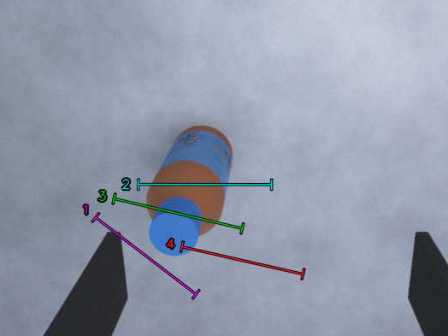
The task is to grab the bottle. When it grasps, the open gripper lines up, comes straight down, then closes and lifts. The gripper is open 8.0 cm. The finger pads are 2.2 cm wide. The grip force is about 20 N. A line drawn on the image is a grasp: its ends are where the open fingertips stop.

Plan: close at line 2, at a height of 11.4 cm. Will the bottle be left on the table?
Yes.
